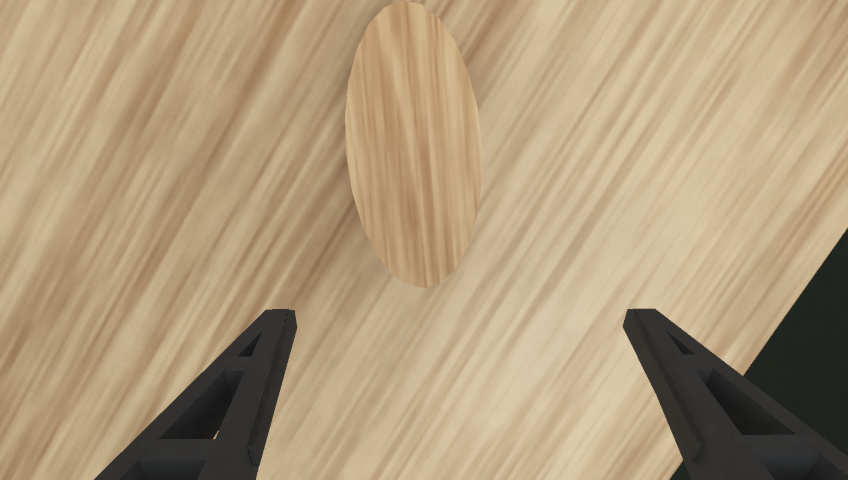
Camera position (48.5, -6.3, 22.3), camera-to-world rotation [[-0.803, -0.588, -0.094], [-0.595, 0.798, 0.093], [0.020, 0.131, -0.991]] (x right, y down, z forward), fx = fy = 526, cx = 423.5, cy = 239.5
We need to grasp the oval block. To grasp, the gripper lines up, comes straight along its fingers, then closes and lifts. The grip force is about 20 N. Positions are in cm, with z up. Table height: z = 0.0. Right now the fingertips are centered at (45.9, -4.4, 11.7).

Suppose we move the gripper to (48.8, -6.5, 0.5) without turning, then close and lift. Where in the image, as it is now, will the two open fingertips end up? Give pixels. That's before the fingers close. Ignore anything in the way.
(325, 160) and (492, 161)

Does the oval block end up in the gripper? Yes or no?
Yes

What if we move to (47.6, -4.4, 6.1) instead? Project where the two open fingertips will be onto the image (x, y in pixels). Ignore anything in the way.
(289, 235) and (509, 235)

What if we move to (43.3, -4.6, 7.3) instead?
(403, 321) and (634, 320)

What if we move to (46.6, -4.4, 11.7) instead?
(267, 298) and (598, 298)

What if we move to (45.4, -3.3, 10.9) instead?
(290, 360) and (593, 359)

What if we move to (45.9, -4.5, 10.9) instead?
(305, 306) and (610, 305)

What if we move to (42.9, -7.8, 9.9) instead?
(493, 257) and (773, 257)

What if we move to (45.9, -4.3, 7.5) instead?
(325, 282) and (562, 281)
